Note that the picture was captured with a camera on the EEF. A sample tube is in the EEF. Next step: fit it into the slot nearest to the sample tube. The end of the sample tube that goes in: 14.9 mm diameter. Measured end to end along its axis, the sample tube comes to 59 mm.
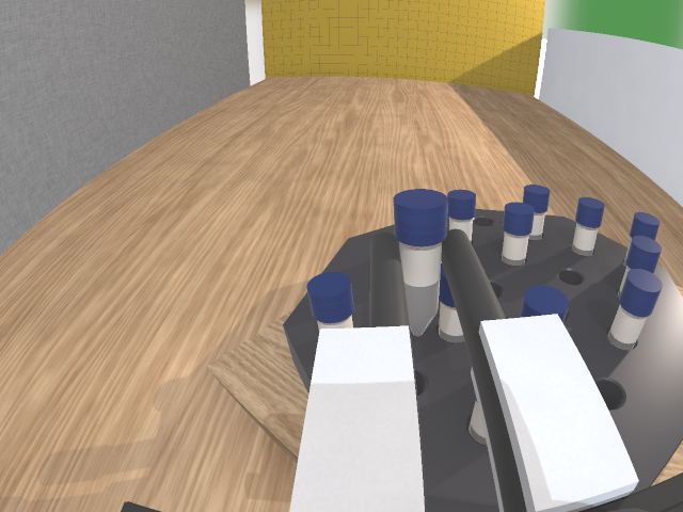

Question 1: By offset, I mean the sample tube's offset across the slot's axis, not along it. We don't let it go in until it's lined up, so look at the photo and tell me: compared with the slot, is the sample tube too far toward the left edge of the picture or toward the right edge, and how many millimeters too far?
Toward the right edge, 4 mm

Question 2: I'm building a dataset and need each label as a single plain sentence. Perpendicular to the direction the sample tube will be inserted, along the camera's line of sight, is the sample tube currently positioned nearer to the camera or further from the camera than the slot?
It is positioned further from the camera.

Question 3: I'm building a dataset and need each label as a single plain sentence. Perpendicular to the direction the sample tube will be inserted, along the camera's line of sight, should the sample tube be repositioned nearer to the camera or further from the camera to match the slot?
It should be repositioned nearer to the camera.
